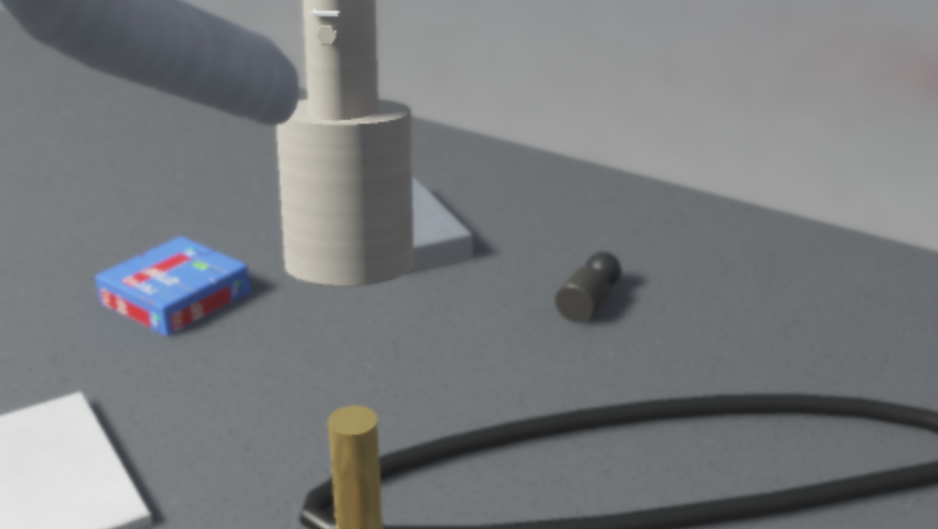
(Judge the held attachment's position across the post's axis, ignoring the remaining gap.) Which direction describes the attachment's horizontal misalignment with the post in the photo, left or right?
Right

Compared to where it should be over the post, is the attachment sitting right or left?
right

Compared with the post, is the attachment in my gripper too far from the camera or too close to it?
It's too close to the camera.

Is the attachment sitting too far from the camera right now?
No

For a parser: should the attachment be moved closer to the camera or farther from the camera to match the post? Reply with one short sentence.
It should be moved farther from the camera.

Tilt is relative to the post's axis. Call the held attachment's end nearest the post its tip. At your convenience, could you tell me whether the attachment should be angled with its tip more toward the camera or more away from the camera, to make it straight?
Away
